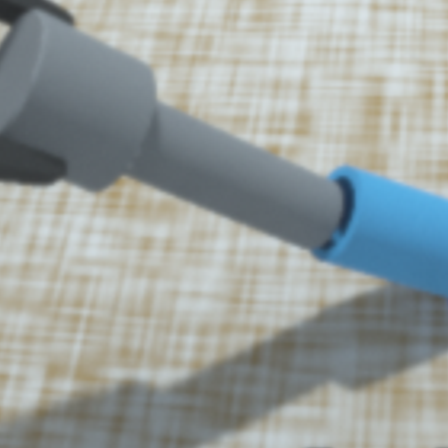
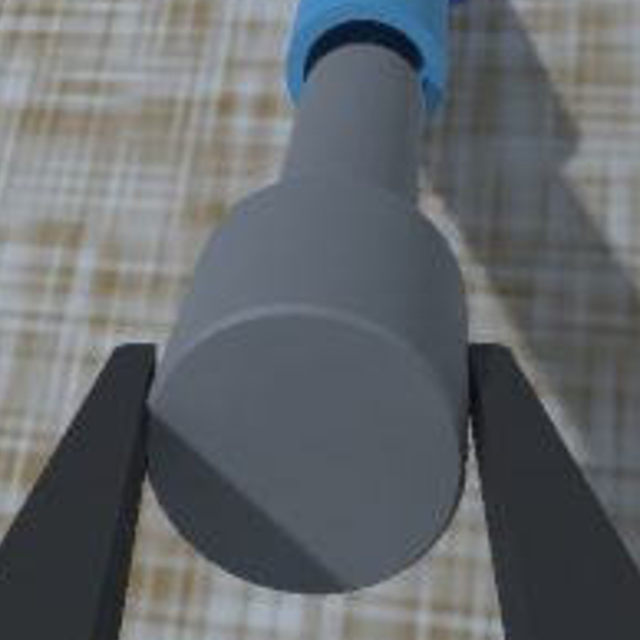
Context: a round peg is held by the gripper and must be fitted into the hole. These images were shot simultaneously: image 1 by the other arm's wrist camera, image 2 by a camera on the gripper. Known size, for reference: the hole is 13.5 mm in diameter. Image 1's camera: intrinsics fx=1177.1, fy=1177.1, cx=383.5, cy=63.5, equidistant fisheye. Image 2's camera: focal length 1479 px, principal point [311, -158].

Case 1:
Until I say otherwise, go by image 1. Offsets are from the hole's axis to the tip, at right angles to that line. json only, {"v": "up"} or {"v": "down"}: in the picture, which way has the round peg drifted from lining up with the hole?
{"v": "down"}

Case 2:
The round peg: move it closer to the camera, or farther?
Closer

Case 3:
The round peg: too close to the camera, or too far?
Too far

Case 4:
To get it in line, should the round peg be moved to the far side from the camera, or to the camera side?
To the camera side, 2 mm.

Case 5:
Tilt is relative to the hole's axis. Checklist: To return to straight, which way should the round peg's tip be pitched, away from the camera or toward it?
The tip should be pitched 7° toward the camera.

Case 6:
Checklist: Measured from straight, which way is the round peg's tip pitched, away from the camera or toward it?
The tip is pitched 7° away from the camera.

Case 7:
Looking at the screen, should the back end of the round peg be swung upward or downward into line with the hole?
downward
